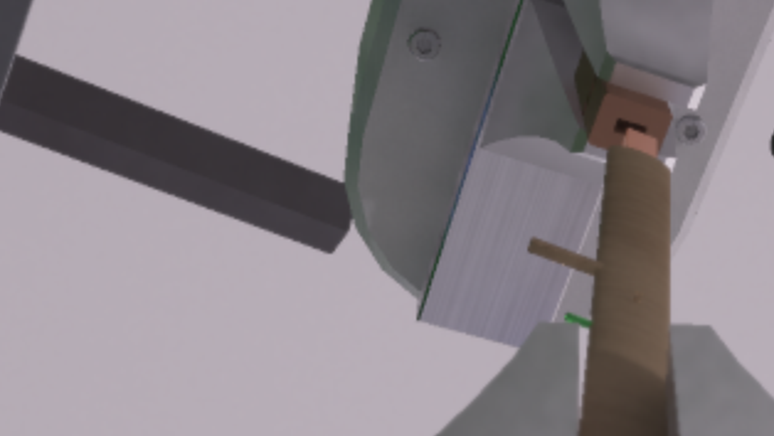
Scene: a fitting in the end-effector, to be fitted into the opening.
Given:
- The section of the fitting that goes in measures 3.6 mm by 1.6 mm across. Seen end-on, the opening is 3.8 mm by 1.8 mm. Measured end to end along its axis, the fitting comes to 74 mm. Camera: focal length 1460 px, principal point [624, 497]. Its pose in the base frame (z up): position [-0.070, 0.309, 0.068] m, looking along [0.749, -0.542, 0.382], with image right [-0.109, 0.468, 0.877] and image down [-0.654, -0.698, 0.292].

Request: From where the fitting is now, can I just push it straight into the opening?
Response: No. Swing the fitting's rear end 7° right and 3° away from the camera, pivoting on its leading end. Shift the fitting 0.8 mm left and 1.2 mm away from the camera. Then push it straight in.

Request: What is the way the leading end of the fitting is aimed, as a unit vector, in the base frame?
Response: [0.98, -0.03, 0.17]

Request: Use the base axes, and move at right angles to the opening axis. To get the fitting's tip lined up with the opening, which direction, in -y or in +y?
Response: -y

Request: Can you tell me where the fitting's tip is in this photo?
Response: [640, 139]

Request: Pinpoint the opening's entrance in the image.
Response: [630, 129]

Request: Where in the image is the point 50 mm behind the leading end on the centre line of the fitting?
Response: [629, 351]

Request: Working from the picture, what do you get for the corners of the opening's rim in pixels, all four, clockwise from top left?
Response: [617, 117], [647, 127], [642, 141], [612, 131]

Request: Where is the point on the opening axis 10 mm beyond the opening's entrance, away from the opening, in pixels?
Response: [639, 162]

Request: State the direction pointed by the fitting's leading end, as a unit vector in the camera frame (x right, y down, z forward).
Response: [0.03, -0.57, 0.82]

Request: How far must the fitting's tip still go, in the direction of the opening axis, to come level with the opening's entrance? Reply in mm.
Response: 6.5 mm

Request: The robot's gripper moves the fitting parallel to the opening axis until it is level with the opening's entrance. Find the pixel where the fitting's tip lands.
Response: [633, 118]

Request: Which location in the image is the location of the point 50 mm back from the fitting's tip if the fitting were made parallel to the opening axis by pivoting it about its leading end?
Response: [704, 355]

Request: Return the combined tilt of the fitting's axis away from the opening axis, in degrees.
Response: 8°
